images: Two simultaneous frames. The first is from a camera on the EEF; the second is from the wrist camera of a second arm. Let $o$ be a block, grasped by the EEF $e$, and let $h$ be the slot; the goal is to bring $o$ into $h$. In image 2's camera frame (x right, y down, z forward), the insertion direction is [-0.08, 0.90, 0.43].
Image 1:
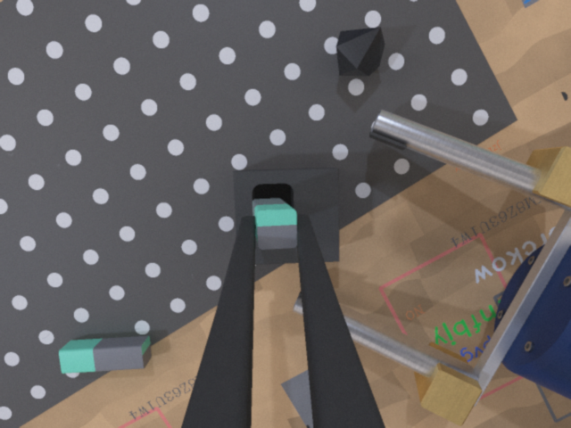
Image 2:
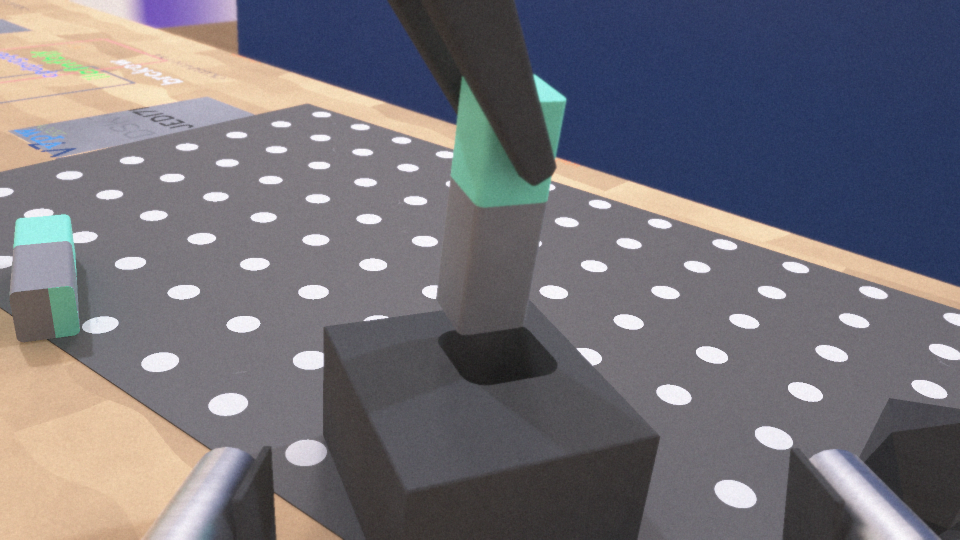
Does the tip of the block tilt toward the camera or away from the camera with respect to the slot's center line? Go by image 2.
away
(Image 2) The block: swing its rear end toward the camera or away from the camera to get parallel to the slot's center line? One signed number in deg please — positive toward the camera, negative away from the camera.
-4
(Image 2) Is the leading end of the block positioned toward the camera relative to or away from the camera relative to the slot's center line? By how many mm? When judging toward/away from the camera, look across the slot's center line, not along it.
away, 0.9 mm
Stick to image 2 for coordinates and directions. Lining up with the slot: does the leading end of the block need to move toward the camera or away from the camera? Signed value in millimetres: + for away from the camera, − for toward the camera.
-0.9
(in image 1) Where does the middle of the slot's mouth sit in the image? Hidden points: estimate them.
[273, 204]
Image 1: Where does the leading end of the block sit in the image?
[267, 213]
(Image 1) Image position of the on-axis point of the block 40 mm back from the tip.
[275, 226]
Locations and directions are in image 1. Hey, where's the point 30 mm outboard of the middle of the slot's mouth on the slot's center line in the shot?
[273, 211]
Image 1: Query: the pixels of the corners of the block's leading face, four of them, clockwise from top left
[252, 199], [282, 198], [282, 227], [253, 229]
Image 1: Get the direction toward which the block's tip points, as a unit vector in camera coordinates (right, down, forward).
[-0.11, -0.13, 0.98]
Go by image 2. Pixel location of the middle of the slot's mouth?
[497, 352]
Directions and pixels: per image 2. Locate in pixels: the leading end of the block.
[479, 310]
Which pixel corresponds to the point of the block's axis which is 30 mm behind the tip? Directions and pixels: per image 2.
[500, 176]
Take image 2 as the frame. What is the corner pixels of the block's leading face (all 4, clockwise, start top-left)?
[433, 295], [497, 287], [527, 326], [459, 336]
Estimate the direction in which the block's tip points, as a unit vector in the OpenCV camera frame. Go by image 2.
[-0.12, 0.86, 0.50]
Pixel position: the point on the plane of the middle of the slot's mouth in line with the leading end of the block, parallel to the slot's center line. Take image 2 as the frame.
[476, 347]
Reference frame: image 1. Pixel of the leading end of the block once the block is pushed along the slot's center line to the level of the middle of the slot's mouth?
[267, 211]
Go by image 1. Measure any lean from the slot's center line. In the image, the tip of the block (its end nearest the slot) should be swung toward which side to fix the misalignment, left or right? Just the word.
right
